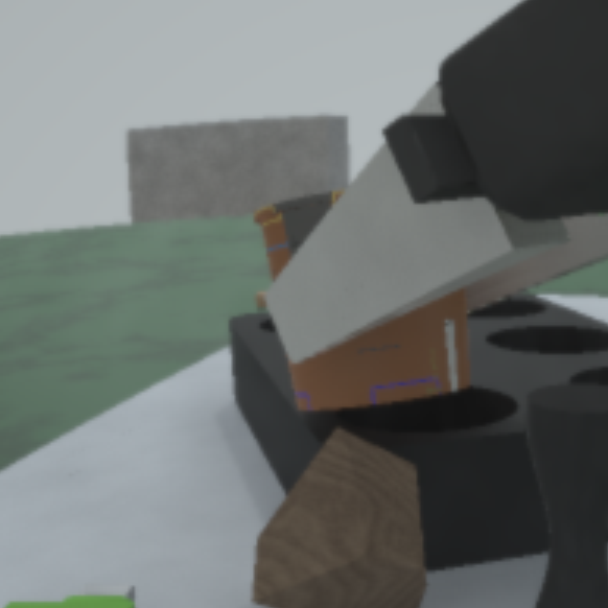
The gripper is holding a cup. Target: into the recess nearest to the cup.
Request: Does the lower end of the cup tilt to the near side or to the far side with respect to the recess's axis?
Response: Near side
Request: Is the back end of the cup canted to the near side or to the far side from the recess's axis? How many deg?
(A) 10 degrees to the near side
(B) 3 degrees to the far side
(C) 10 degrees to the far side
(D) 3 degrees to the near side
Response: C
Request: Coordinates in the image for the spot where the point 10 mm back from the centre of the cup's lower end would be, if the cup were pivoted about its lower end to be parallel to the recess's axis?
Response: [382, 355]
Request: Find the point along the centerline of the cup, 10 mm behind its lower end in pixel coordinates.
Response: [378, 355]
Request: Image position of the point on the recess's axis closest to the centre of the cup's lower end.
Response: [426, 385]
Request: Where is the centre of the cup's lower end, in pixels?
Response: [384, 395]
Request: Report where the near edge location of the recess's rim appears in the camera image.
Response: [429, 432]
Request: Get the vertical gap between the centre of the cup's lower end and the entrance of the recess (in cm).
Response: 0.55
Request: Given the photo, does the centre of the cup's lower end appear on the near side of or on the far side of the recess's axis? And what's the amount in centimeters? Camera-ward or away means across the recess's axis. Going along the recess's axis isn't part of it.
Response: Unclear from this view: probably between 1.40 cm to the near side and 0.00 cm. A closer look or another angle would help.
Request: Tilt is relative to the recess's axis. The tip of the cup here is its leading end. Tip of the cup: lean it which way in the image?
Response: Left
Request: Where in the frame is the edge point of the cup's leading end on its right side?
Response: [470, 384]
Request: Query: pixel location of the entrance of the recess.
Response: [427, 406]
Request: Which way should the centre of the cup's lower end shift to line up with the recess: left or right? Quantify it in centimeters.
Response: 1.07 cm right
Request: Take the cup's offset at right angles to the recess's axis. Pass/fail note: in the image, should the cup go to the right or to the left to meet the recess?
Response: To the right
